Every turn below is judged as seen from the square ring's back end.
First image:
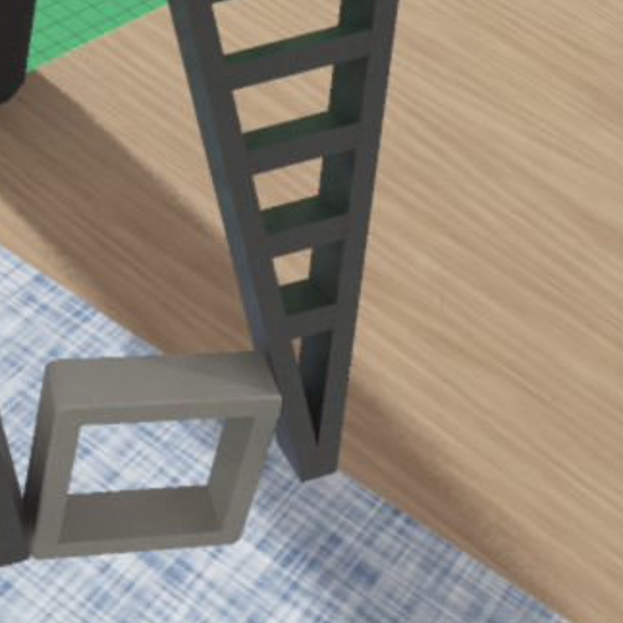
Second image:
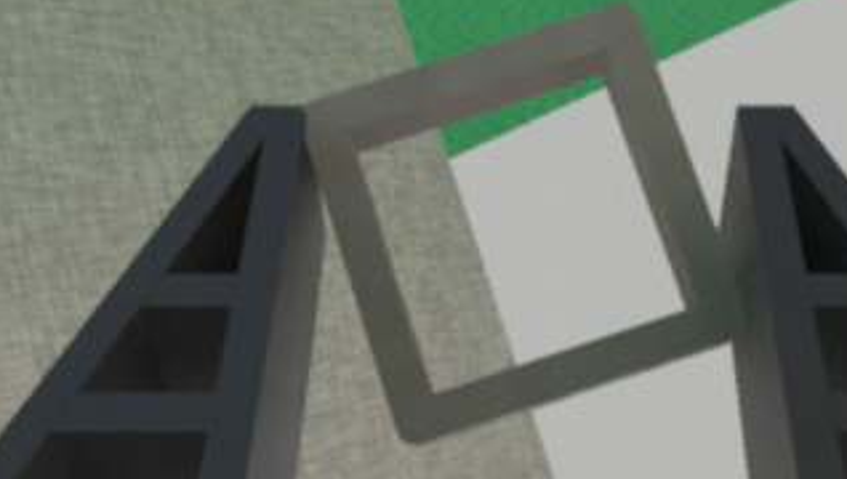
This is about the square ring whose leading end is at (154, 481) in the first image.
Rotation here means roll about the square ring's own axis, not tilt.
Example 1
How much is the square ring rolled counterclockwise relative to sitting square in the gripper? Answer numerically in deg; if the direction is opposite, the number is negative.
18.5
